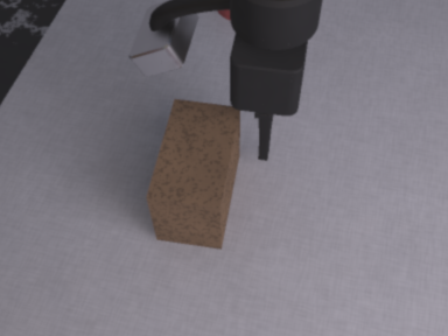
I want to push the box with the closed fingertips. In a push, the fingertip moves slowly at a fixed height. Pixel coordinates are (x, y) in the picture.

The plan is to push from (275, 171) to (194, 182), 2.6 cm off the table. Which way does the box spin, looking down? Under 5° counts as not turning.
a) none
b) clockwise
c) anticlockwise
a
